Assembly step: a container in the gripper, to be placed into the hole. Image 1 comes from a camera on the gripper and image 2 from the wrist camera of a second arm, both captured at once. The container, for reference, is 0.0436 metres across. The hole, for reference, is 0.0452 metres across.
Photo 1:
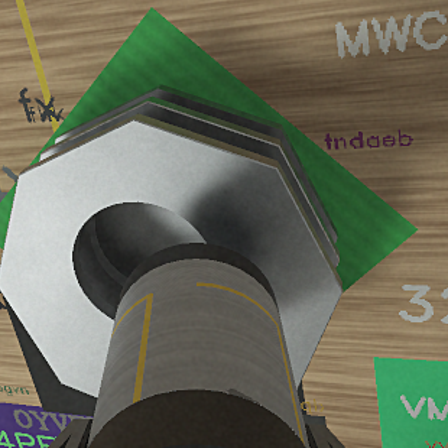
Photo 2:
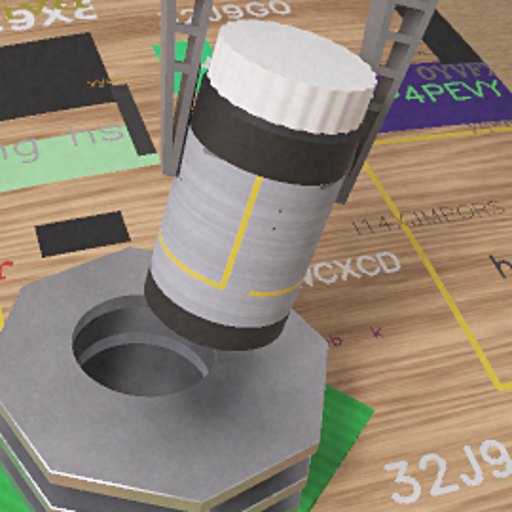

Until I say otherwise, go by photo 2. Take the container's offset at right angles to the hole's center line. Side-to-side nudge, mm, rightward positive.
-19 mm
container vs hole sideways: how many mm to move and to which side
19 mm, left
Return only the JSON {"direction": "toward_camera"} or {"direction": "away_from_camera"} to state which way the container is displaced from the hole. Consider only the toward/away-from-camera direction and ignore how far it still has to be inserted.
{"direction": "away_from_camera"}
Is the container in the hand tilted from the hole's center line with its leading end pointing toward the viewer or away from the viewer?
Toward
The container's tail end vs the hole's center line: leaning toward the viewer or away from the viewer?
Away
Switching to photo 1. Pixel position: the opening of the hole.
[142, 268]
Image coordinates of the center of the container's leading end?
[197, 310]
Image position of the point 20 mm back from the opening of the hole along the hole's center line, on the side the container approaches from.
[124, 308]
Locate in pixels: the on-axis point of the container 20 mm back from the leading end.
[197, 358]
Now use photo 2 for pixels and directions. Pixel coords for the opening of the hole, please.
[144, 342]
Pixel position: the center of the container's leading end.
[213, 307]
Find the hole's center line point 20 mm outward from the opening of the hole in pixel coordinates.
[148, 294]
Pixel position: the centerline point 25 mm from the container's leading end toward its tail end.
[236, 239]
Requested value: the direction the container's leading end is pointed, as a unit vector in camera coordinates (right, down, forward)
[-0.21, 0.69, 0.70]
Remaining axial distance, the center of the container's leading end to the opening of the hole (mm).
16 mm
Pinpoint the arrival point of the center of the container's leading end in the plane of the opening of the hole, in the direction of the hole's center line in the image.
[207, 344]
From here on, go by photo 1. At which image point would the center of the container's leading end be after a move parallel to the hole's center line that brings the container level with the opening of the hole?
[205, 278]
